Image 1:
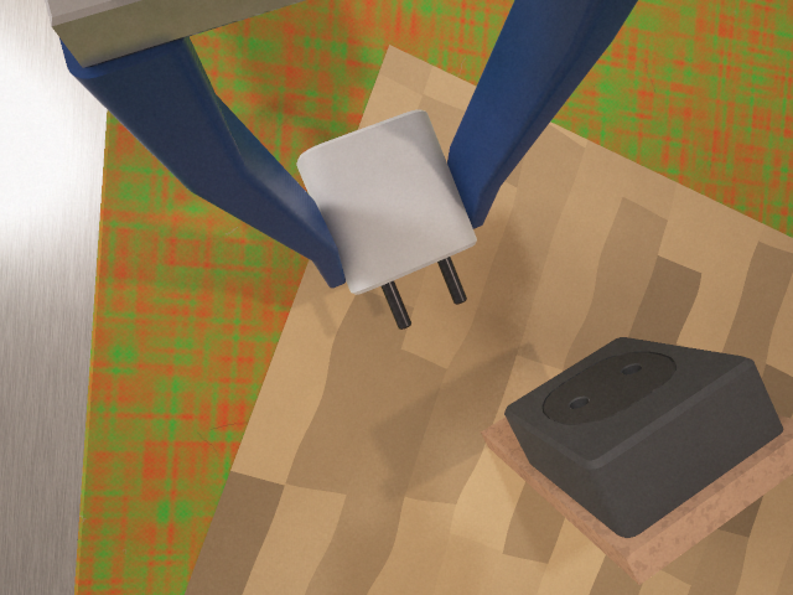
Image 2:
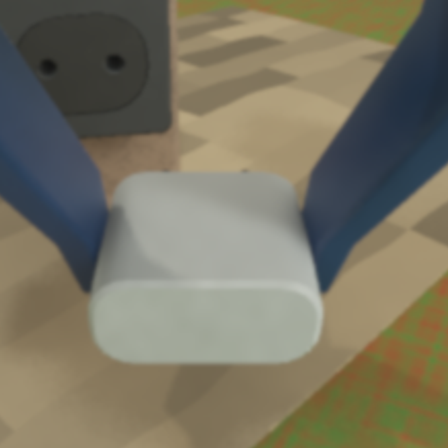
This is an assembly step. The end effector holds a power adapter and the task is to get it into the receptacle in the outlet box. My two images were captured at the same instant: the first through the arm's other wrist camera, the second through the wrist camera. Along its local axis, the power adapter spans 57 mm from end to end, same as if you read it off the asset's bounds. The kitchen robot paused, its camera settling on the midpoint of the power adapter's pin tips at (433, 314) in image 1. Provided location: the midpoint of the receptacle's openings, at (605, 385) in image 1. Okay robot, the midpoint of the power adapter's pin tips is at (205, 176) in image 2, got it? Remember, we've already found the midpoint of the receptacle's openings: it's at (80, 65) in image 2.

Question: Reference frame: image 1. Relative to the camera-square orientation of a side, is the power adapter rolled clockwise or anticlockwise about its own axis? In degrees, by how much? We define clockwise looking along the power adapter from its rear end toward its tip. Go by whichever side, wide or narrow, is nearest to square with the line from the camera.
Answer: Anticlockwise, 13°
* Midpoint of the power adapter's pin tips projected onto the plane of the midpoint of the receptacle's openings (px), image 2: (192, 116)

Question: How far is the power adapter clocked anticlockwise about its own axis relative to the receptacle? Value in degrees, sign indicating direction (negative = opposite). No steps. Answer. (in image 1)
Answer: 0
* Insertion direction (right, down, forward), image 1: [0.47, 0.88, 0.11]

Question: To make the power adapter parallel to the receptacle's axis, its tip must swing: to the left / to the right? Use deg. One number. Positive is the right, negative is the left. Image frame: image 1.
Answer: 5

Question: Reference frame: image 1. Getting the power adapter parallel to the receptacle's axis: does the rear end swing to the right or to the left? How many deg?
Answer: Left, 5°
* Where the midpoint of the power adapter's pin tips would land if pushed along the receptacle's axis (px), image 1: (490, 423)
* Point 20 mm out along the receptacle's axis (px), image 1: (575, 324)
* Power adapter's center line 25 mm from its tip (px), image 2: (205, 230)

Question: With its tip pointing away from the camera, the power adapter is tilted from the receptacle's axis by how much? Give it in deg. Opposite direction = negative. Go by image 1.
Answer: -1

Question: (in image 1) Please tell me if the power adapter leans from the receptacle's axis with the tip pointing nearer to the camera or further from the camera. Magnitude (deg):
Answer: Nearer, 1°
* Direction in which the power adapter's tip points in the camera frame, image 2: [0.00, -0.67, 0.74]

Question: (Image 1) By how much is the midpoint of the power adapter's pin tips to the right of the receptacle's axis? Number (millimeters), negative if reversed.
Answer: -35

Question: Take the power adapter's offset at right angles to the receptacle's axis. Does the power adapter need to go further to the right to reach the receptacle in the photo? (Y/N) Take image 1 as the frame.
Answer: Y
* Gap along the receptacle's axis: 39 mm

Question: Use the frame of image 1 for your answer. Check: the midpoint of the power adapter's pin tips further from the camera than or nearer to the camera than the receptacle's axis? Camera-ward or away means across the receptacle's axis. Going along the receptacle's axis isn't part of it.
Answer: Further
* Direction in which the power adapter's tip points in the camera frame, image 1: [0.38, 0.92, 0.10]
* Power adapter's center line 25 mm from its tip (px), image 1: (402, 238)
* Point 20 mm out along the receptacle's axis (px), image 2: (75, 89)

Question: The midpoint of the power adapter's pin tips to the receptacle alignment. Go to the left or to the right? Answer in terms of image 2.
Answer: Left
